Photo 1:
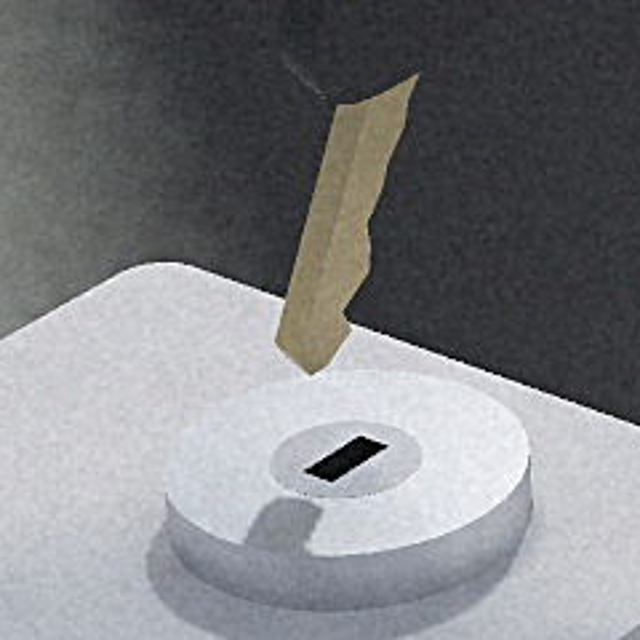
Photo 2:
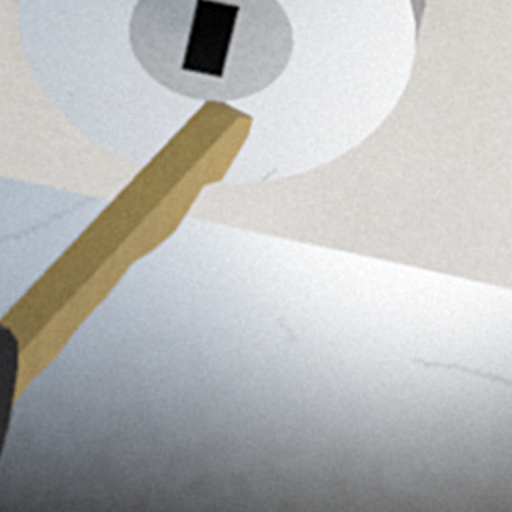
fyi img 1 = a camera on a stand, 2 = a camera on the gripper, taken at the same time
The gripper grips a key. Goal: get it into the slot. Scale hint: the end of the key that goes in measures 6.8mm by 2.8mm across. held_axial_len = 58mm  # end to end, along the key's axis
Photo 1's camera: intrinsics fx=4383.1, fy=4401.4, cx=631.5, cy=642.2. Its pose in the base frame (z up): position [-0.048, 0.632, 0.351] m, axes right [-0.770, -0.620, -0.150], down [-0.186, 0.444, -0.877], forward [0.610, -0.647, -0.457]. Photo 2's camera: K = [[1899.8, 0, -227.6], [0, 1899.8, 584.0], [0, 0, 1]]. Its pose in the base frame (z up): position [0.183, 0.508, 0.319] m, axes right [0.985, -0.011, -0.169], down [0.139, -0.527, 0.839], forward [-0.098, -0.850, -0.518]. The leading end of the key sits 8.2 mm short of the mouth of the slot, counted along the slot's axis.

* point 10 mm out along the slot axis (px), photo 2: (184, 126)
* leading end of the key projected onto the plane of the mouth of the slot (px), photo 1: (314, 447)
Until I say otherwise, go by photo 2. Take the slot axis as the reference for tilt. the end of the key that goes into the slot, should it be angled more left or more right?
left
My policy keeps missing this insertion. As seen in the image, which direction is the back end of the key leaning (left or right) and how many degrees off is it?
Left, 21 degrees
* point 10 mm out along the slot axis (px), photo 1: (336, 353)
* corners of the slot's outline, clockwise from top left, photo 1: (302, 472), (360, 435), (389, 446), (331, 483)
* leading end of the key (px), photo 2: (235, 119)
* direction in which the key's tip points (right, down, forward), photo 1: [-0.25, 0.68, 0.69]
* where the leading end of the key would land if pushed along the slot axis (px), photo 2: (254, 46)
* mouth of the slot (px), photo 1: (346, 459)
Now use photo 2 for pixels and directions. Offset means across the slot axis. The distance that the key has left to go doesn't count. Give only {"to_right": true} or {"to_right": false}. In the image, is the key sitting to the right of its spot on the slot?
{"to_right": true}
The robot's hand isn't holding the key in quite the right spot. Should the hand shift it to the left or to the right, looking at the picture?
It should shift it to the left.
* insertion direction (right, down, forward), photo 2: [0.31, -0.81, 0.50]
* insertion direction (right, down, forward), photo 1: [0.04, 0.84, 0.54]
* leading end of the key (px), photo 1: (306, 362)
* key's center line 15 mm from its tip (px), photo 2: (125, 237)
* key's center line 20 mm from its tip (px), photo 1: (356, 180)
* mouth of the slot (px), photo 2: (210, 38)
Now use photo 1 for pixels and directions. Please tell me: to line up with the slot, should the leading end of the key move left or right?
right
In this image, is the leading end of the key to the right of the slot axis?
no
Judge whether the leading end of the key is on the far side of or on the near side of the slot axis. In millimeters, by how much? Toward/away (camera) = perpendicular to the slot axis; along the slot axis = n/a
2 mm to the far side
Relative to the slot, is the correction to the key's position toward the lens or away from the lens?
Toward the lens
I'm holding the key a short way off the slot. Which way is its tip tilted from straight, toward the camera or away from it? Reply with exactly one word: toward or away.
away
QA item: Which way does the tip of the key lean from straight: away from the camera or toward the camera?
The tip leans 15° away from the camera.
